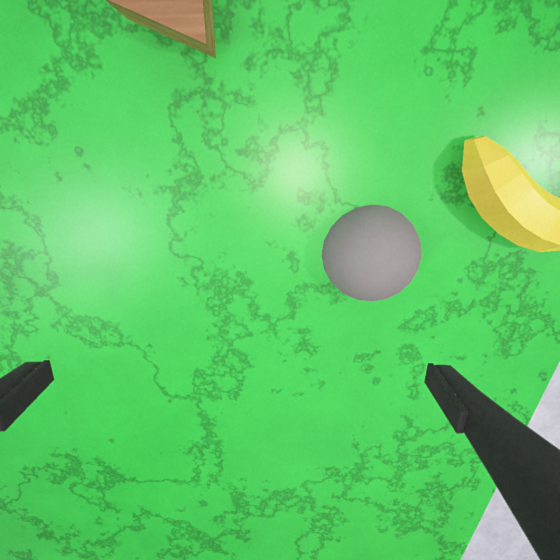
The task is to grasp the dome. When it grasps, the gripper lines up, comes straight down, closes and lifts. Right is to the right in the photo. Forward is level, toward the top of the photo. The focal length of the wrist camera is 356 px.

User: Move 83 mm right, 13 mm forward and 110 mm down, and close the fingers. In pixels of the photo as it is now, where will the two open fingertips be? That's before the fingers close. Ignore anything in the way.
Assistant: [306, 236] and [497, 238]

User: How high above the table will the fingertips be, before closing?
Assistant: 23 mm

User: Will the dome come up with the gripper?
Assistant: No.

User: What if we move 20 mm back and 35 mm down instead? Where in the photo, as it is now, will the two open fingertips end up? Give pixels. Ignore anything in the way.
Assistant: [115, 361] and [384, 363]

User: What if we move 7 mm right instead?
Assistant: [75, 369] and [447, 372]

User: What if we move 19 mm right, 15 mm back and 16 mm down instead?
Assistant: [144, 378] and [456, 380]

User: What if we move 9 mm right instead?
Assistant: [85, 369] and [456, 372]

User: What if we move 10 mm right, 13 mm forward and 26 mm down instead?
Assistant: [117, 294] and [429, 297]

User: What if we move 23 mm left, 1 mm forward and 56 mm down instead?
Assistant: [74, 294] and [323, 296]

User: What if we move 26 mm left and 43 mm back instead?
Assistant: [2, 477] and [330, 478]
